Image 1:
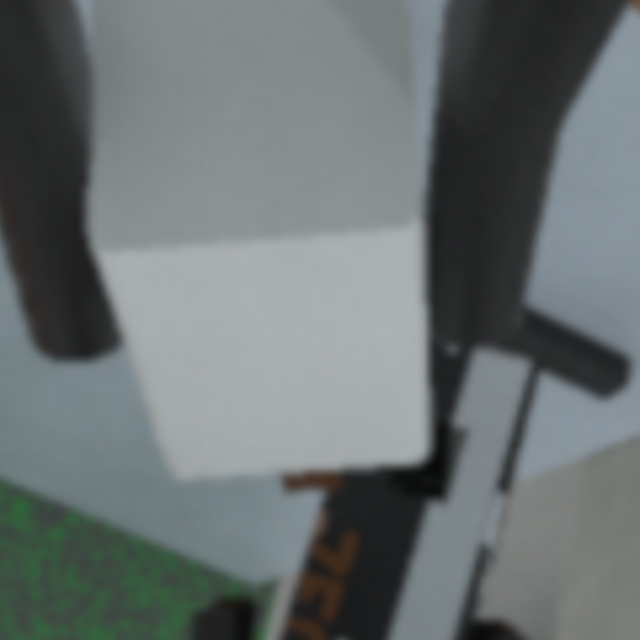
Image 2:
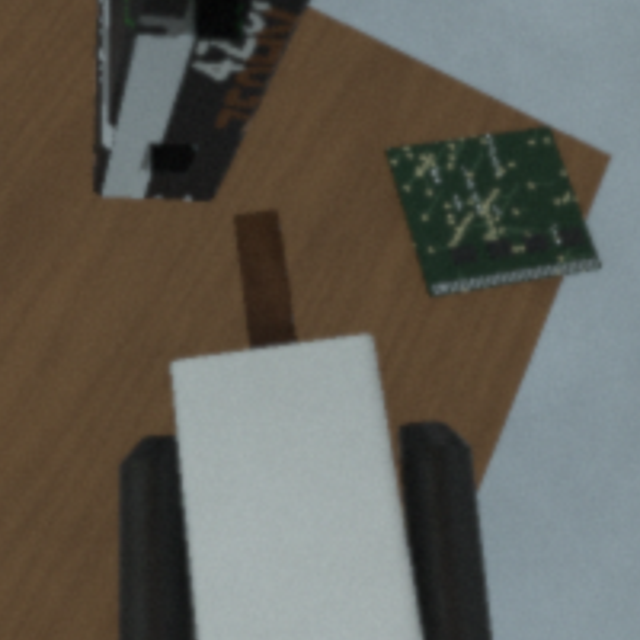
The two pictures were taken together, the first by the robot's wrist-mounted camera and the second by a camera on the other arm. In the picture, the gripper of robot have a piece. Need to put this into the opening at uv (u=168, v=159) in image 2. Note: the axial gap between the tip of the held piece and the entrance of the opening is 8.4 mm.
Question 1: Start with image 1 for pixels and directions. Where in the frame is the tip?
(311, 455)
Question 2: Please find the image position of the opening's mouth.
(426, 456)
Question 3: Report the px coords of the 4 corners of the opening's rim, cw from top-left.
(407, 410), (467, 426), (445, 502), (384, 486)
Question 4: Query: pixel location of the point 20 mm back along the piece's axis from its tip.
(280, 274)
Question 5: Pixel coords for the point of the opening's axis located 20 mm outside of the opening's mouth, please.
(448, 295)
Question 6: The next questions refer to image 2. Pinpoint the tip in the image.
(258, 222)
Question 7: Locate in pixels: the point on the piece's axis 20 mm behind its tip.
(289, 462)
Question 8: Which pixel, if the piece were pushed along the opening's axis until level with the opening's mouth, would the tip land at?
(254, 132)
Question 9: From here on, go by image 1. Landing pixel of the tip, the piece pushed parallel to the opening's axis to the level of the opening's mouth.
(311, 513)
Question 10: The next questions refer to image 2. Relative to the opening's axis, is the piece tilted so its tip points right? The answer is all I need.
No
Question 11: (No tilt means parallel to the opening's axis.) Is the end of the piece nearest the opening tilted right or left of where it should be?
left
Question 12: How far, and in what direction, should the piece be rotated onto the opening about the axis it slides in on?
18 degrees clockwise
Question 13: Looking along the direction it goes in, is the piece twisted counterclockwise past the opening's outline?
Yes.
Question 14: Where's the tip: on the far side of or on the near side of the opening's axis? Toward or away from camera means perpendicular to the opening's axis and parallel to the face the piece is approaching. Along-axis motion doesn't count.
Near side
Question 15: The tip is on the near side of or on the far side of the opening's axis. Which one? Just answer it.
Near side
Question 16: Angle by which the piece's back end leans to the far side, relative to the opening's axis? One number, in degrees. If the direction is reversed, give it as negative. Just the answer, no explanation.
0
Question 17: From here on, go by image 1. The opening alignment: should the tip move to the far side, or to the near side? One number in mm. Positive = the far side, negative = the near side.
5
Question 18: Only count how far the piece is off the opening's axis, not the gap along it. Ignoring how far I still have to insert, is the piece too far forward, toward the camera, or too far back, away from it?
It's too far forward.
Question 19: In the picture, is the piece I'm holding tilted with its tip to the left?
No
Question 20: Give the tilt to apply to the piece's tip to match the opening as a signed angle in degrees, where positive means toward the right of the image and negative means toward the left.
-5°
